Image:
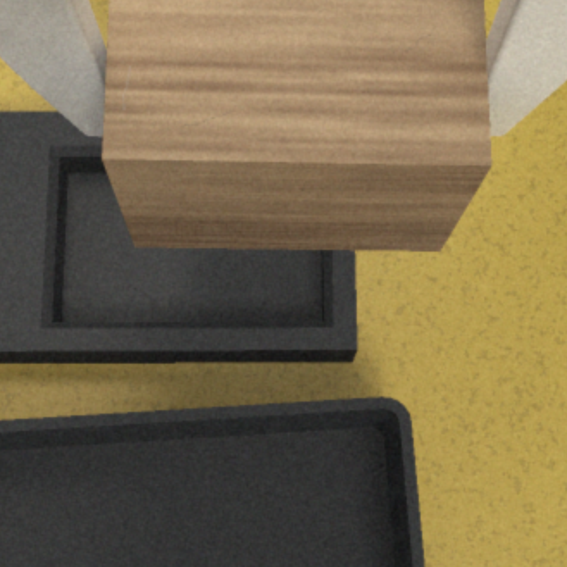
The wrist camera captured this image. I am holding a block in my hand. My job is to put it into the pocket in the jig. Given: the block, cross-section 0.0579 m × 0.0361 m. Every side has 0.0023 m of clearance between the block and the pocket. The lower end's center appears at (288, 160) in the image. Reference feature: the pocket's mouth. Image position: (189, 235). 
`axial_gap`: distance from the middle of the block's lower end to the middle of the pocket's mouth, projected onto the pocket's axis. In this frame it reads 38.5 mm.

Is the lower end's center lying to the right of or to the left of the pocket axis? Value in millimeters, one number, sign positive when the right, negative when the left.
22.5

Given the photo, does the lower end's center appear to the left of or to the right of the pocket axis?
Right

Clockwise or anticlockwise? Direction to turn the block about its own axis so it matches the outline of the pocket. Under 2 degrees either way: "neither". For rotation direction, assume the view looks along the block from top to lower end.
neither
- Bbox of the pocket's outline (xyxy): [50, 153, 324, 320]
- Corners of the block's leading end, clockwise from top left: (141, 72), (434, 78), (440, 251), (134, 247)
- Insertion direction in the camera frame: [-0.02, 0.21, 0.98]
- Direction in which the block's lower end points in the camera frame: [-0.04, 0.21, 0.98]
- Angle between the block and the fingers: 2 degrees
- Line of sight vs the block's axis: 24 degrees
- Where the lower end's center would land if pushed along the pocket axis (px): (285, 229)
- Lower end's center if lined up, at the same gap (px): (172, 167)
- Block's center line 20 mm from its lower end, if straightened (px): (290, 112)
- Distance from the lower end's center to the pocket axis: 22.5 mm
